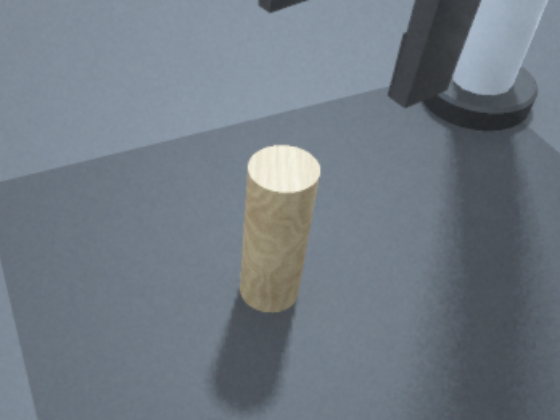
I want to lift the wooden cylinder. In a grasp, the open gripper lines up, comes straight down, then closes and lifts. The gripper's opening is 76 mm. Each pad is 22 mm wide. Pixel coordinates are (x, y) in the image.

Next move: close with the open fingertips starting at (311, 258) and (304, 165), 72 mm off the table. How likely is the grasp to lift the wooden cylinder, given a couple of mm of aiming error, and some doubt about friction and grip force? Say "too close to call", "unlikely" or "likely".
too close to call
